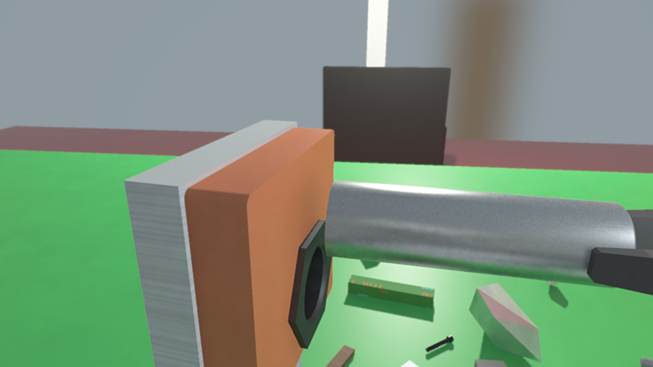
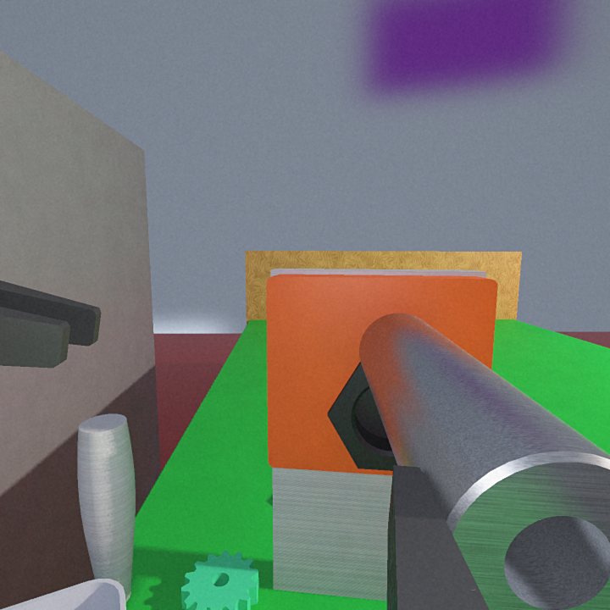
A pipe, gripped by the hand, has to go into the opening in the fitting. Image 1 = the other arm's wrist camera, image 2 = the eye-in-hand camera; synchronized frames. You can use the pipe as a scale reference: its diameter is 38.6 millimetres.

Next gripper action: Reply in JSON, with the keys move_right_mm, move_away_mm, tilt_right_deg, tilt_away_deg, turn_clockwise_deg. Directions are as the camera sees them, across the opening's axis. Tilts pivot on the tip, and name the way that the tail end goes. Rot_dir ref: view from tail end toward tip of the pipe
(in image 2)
{"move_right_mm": -14.2, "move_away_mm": 36.5, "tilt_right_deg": -4, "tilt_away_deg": -2, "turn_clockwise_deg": 0}
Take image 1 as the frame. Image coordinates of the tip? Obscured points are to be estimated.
[332, 217]
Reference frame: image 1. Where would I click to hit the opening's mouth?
[316, 282]
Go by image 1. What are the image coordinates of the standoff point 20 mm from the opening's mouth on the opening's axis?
[352, 288]
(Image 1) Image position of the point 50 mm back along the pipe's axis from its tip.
[433, 227]
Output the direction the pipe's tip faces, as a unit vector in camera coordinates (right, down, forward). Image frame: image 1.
[-0.98, -0.08, 0.17]
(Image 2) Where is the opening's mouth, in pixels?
[391, 418]
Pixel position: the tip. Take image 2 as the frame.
[398, 351]
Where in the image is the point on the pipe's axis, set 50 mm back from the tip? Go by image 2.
[425, 387]
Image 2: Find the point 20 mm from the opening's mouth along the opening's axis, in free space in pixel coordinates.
[396, 436]
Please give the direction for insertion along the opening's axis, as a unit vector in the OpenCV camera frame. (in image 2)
[0.11, -0.14, 0.98]
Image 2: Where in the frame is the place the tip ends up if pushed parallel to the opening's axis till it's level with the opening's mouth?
[396, 347]
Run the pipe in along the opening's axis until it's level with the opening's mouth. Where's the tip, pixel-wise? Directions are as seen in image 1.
[316, 216]
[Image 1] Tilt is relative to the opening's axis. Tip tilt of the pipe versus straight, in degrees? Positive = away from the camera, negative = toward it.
-4°
